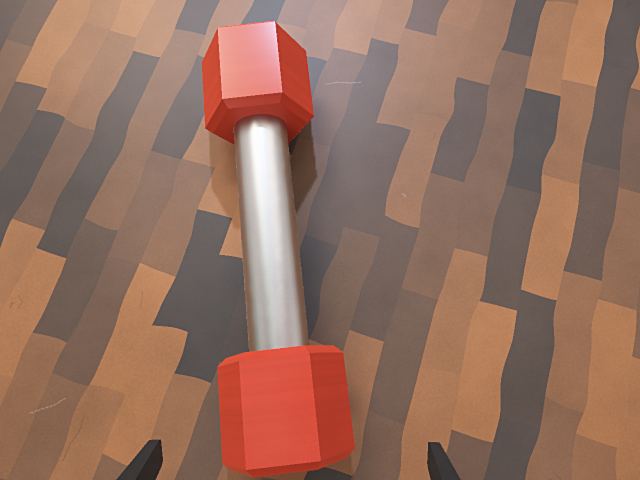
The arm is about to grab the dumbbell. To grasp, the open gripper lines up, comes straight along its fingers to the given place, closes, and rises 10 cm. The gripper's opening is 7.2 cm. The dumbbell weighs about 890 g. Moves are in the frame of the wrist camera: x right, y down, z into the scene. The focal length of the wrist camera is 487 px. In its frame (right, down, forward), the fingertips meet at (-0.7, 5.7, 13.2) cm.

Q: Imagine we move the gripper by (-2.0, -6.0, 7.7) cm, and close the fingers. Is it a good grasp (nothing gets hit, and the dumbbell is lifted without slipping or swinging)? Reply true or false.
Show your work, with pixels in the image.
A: Open fingertips: (174, 232) and (341, 232)
Their height above the table: 2.0 cm
Way in: clear.
The fingers overlap it by 1.7 cm from their tips.
Width at the pads: 2.4 cm
Once gripped, the pads press on it about 5° from head-on.
Weight: about 890 g
Center of mass: (269, 232)
The pads can hold that.
Answer: true
